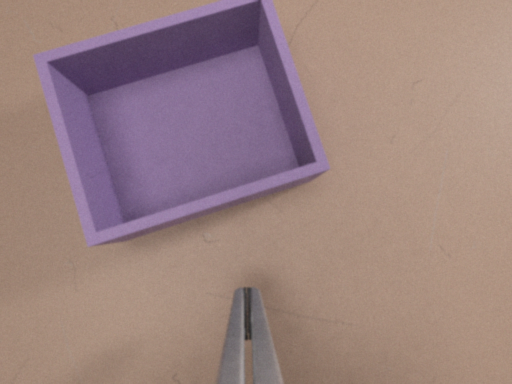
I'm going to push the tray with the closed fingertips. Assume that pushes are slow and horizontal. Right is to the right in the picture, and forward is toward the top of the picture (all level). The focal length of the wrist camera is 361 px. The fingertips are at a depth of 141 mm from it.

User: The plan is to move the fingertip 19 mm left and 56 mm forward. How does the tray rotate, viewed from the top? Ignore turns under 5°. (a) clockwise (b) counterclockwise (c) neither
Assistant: c

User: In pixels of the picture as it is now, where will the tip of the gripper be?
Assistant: (200, 148)

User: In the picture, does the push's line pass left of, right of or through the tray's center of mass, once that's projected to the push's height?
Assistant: Through it

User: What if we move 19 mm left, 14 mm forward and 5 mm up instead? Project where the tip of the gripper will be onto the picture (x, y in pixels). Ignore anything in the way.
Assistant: (197, 254)

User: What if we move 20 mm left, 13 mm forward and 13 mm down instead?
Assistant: (200, 255)

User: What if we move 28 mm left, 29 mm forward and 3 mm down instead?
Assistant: (177, 215)

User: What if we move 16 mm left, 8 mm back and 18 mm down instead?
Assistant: (210, 301)

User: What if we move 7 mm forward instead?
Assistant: (246, 272)
